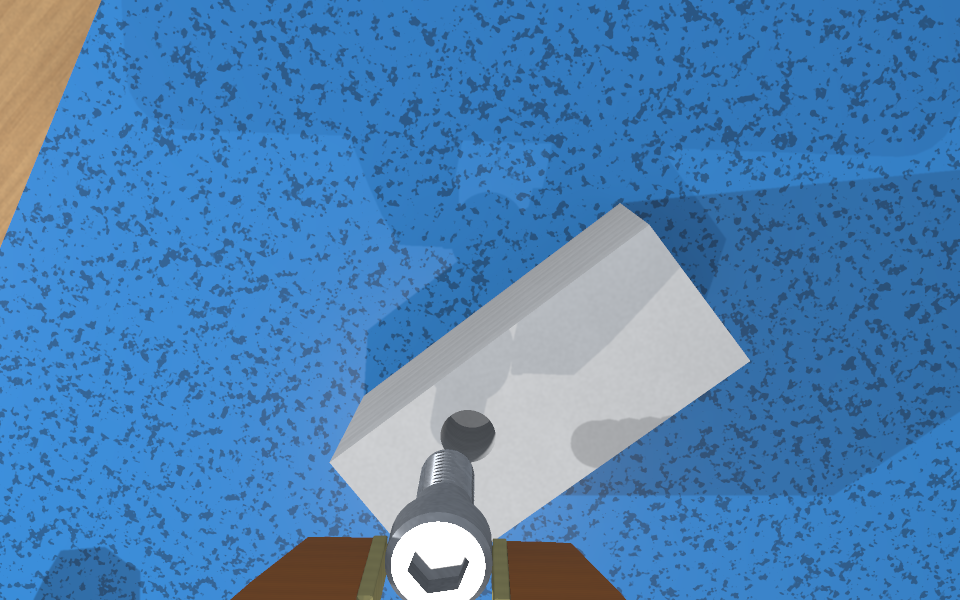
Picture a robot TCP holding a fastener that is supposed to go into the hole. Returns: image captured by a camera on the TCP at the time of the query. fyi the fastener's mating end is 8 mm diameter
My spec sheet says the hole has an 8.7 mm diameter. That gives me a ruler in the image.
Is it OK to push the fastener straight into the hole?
No. Swing the fastener's rear end 2° to the far side, pivoting on its leading end. Shift the fastener 2 mm right and 3 mm to the near side. Then slide it straight in.
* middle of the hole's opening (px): (468, 436)
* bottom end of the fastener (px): (447, 473)
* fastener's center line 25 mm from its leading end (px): (439, 549)
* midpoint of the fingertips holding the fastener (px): (439, 553)
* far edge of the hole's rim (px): (464, 462)
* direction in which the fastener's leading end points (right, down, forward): [0.00, -0.17, 0.99]
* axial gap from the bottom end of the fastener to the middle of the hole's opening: 9 mm
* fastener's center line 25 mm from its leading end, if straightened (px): (434, 557)
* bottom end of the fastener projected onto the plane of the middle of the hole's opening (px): (451, 449)
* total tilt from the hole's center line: 3°
